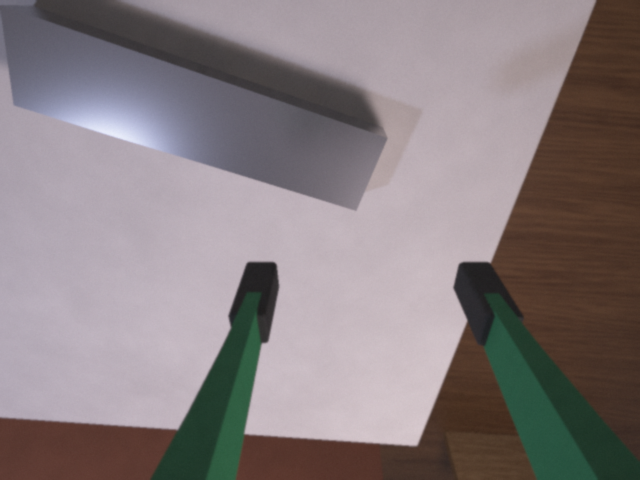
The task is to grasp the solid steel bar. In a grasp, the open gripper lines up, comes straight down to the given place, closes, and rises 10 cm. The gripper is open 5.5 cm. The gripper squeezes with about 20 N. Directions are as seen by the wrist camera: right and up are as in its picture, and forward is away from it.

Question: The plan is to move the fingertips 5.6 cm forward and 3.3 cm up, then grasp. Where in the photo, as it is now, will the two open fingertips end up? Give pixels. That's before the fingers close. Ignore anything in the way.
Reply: [291, 192] and [408, 192]

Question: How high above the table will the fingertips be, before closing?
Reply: 2.8 cm

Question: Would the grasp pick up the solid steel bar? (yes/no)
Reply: no
